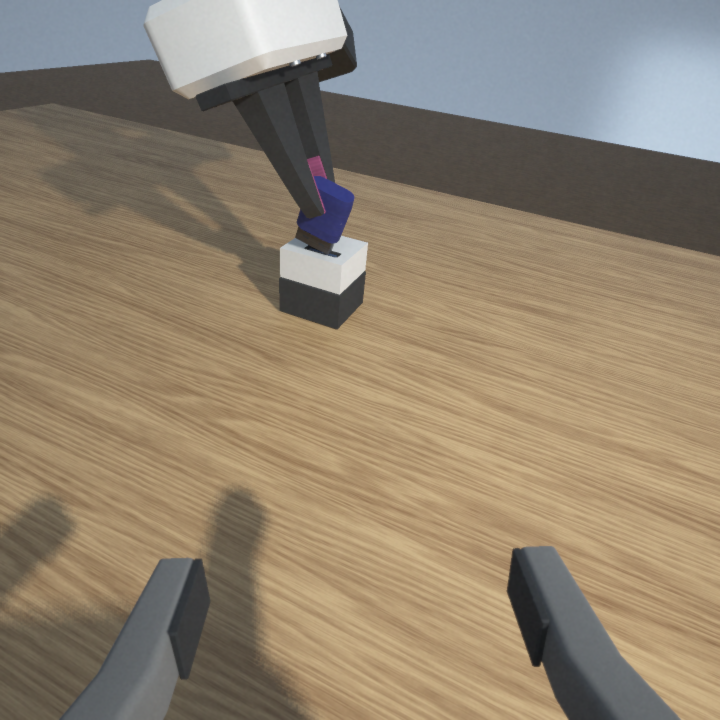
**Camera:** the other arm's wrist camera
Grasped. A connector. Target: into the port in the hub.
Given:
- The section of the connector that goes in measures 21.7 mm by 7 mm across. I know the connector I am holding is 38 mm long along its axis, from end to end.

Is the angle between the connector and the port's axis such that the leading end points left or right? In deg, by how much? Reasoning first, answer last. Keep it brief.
Leading end at (313, 243)
30 mm back along its center line: (328, 201)
If it were straight, that would be at (315, 190)
The difference has a component of 13.2 px right
At about 1.89 px/mm, that's 13.2 / 1.89 = 7.0 mm
Its top leans asin(7.0 / 30) = 13° that way, so its leading end points left
Answer: 13° left

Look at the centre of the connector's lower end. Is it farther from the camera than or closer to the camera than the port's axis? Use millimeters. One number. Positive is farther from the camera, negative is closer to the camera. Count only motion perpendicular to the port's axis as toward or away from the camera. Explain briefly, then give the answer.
Leading end at (313, 243), port at (322, 251)
Gap along the axis ≈ 5.5 mm
Pushed straight in, it lands at (313, 252)
Its miss has a component of 1.7 px closer to the camera
Scale that way ≈ 0.74 px/mm
Offset = 1.7 / 0.74 = 2.3 mm
Answer: -2.3

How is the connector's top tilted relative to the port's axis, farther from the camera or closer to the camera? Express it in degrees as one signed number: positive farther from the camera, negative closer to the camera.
-17

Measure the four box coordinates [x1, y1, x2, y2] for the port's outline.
[303, 244, 342, 258]

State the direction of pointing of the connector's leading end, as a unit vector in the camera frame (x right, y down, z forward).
[-0.33, 0.56, 0.76]
